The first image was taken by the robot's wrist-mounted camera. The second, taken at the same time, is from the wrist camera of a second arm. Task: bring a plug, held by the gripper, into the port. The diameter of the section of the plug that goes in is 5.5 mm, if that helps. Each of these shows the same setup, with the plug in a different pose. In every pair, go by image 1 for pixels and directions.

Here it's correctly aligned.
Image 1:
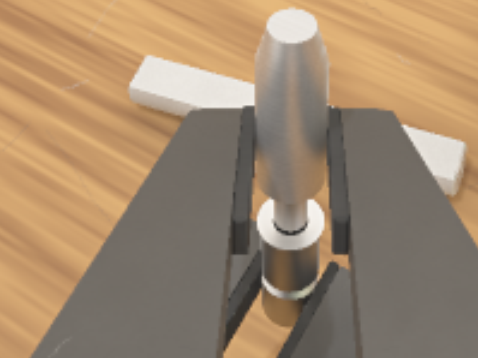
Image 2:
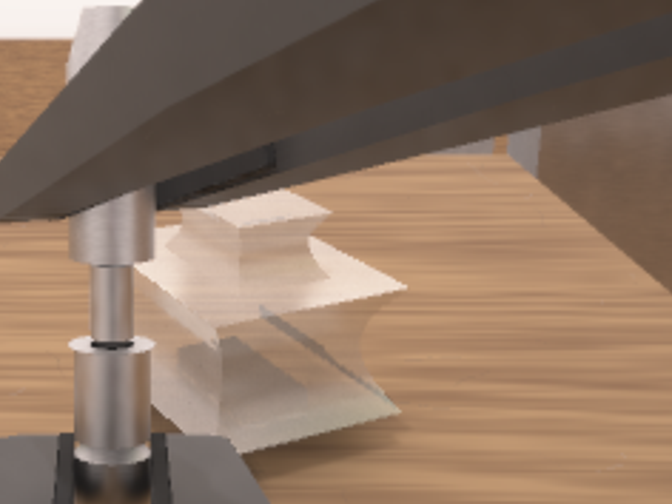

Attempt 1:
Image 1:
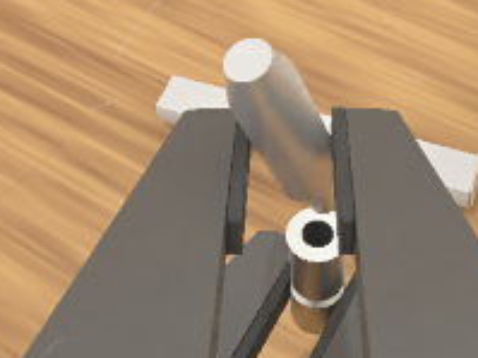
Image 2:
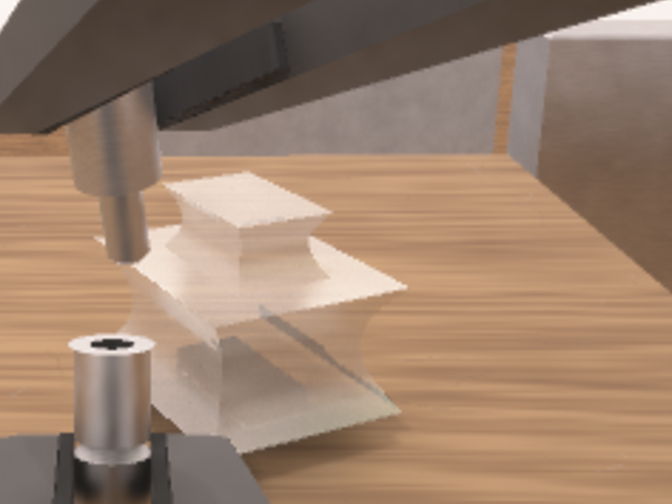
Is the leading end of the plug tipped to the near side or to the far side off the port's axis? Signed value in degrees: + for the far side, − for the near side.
12
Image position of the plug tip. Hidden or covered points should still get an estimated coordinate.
[325, 200]
